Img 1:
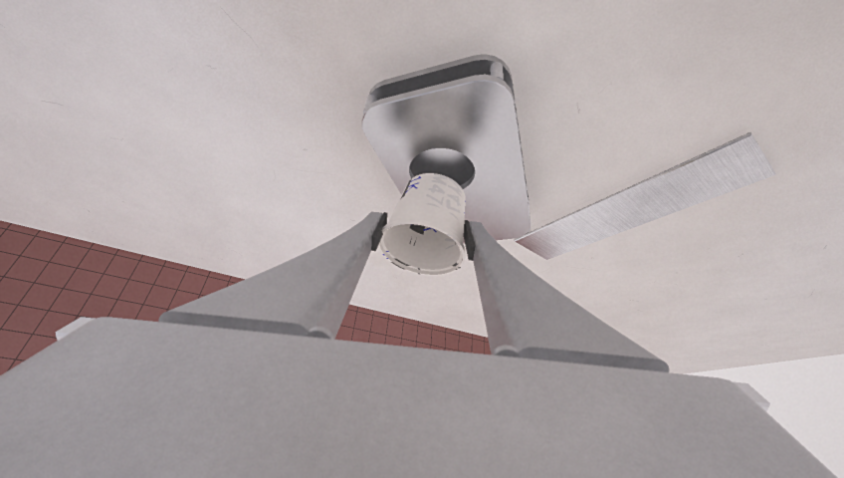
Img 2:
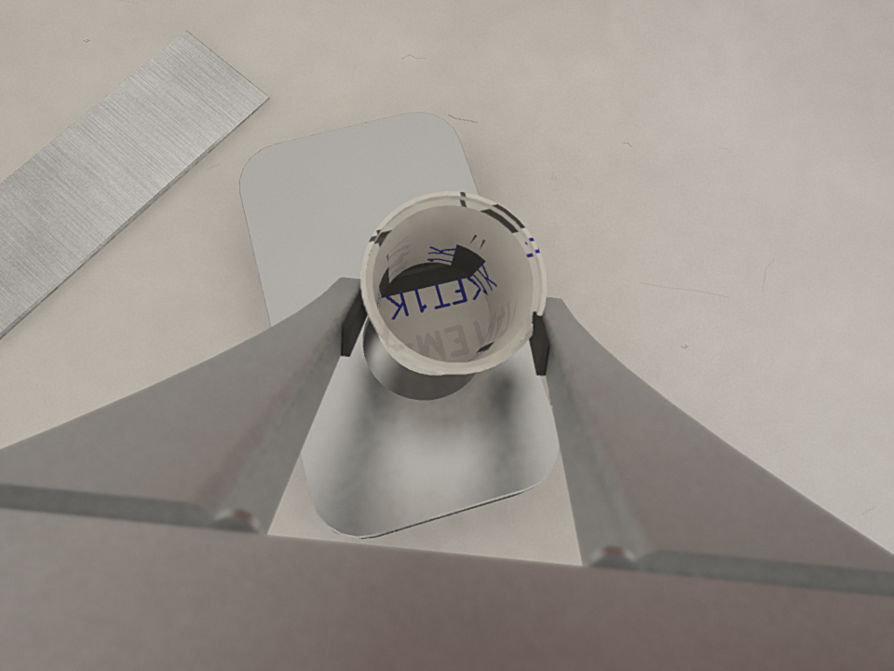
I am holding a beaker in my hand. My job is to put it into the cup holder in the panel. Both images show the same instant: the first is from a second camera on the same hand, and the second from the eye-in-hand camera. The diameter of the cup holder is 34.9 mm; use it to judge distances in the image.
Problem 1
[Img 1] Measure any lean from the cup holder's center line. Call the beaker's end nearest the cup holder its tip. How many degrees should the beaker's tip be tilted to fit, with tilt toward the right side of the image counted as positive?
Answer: -7°
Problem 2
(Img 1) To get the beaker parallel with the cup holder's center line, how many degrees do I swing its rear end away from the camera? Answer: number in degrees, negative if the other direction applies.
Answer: 5
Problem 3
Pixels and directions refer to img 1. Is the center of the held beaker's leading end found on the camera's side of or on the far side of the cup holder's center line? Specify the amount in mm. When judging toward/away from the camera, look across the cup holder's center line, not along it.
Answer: 2.3 mm to the far side
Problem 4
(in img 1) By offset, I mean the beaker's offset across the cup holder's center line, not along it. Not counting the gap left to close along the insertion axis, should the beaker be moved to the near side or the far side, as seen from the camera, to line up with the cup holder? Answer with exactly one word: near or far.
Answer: near
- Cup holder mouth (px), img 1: (441, 172)
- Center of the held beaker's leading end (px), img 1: (435, 196)
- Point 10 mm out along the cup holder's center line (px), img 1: (440, 187)
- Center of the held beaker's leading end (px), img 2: (434, 316)
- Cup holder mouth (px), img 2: (424, 339)
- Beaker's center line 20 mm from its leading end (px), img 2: (445, 297)
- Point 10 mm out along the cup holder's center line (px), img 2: (424, 328)
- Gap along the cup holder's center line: 14.2 mm
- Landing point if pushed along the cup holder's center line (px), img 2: (433, 332)
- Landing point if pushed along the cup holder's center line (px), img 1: (436, 175)
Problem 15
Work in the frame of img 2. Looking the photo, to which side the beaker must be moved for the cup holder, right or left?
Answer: Left
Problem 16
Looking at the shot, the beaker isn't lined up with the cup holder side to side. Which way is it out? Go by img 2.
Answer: Right
